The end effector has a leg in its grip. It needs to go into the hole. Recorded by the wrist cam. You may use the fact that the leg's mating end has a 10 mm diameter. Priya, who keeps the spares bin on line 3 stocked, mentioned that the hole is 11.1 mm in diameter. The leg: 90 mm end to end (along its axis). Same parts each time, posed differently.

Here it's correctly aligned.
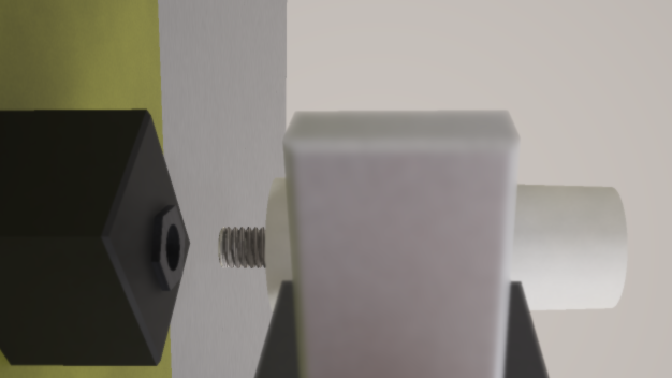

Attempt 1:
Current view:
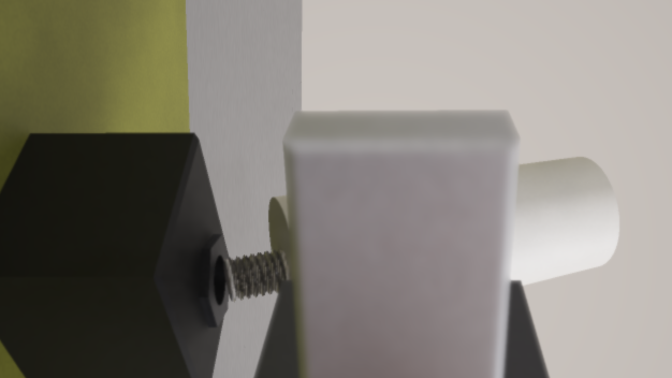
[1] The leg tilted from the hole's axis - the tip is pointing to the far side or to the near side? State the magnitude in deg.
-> near side, 18.0°

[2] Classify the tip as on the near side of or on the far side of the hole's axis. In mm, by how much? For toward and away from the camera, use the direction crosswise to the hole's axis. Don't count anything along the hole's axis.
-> near side, 0.4 mm

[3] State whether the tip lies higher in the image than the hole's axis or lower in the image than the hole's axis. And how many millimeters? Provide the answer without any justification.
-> lower, 0.1 mm
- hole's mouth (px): (220, 280)
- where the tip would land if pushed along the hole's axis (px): (219, 280)
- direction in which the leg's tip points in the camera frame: [-0.94, 0.18, -0.28]

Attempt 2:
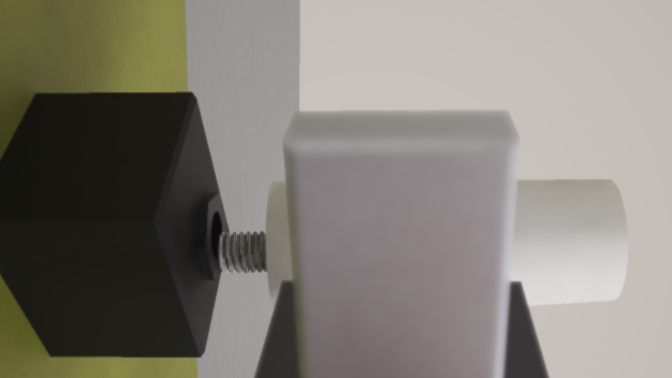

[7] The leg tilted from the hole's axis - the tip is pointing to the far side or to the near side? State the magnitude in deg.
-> near side, 0.5°

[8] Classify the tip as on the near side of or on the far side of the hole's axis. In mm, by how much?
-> far side, 4.4 mm

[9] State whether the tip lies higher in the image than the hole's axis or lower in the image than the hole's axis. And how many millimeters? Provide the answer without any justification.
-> lower, 4.1 mm
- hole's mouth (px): (216, 235)
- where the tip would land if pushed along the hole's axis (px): (221, 253)
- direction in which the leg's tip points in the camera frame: [-1.00, 0.03, 0.02]

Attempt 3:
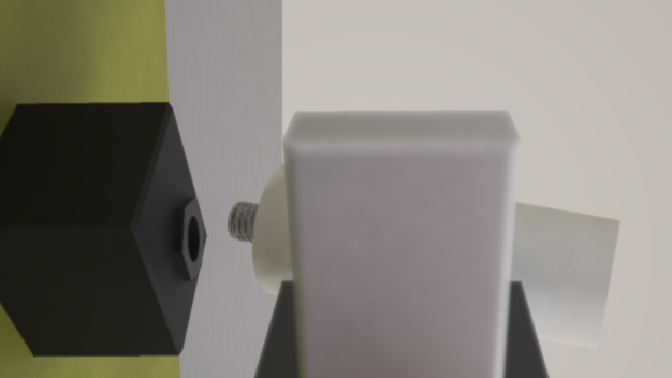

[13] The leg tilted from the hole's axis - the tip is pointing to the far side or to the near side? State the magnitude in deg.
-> far side, 16.4°

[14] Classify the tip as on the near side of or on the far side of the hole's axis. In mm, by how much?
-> far side, 8.5 mm

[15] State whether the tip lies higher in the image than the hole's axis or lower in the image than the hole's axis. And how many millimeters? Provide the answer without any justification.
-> higher, 4.5 mm
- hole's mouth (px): (193, 238)
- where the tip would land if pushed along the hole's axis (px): (202, 220)
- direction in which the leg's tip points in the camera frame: [-0.94, -0.17, 0.29]

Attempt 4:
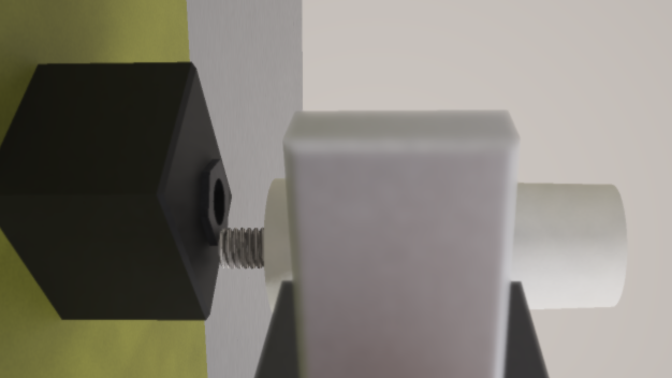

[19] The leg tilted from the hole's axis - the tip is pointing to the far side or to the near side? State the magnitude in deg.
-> far side, 0.9°

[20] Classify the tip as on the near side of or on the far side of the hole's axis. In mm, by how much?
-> far side, 0.9 mm

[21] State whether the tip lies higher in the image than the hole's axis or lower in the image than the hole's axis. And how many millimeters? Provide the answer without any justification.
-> lower, 10.9 mm
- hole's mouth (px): (219, 202)
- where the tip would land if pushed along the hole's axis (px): (220, 248)
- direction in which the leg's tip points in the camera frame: [-1.00, 0.01, 0.06]

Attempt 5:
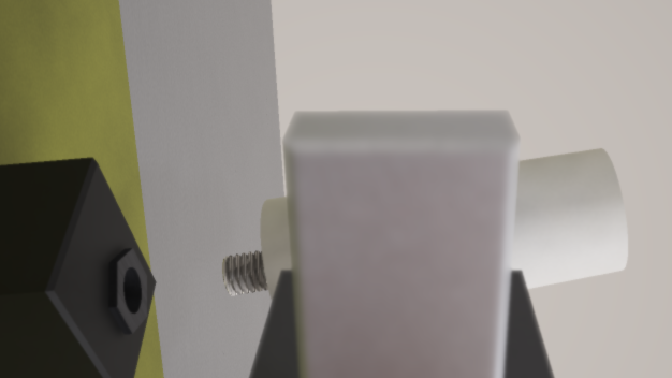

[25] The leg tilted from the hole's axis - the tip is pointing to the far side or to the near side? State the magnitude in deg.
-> far side, 2.2°

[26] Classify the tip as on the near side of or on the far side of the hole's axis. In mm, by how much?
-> far side, 2.4 mm

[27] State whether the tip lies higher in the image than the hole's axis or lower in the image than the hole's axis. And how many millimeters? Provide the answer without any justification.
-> higher, 1.6 mm
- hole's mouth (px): (132, 290)
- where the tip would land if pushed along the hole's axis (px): (136, 283)
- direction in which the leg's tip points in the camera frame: [-0.98, 0.17, 0.10]

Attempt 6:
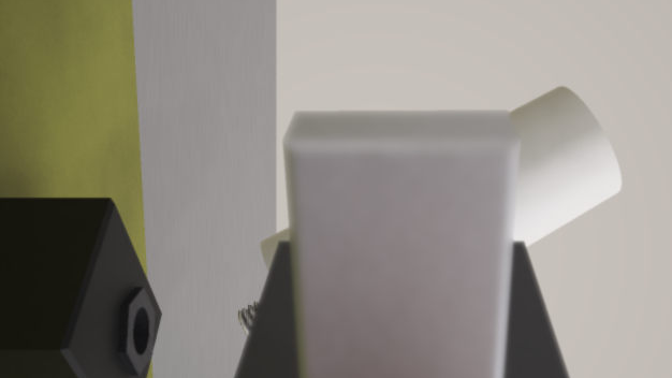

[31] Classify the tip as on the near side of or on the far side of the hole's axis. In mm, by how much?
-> far side, 1.4 mm

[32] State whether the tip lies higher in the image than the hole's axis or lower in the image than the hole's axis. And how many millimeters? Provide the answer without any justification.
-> higher, 0.5 mm
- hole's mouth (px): (141, 331)
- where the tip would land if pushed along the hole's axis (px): (143, 328)
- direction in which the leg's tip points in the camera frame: [-0.87, 0.49, 0.02]

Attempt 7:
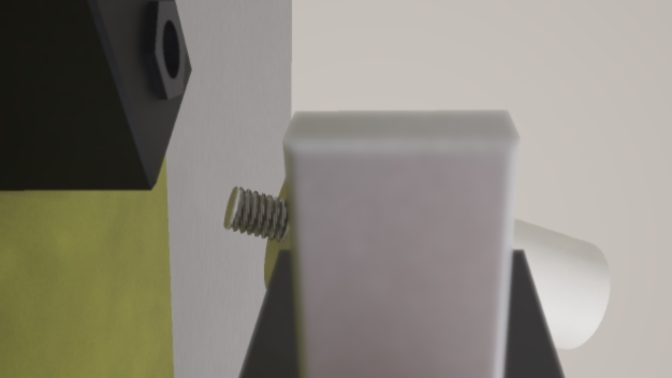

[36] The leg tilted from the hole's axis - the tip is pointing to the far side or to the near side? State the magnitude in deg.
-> near side, 20.3°

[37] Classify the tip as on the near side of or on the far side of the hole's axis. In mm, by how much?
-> far side, 11.5 mm

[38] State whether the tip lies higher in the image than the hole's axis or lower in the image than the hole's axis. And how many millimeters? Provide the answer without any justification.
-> lower, 31.7 mm
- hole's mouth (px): (171, 49)
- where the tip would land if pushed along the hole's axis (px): (194, 207)
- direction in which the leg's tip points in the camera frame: [-0.91, -0.23, -0.35]
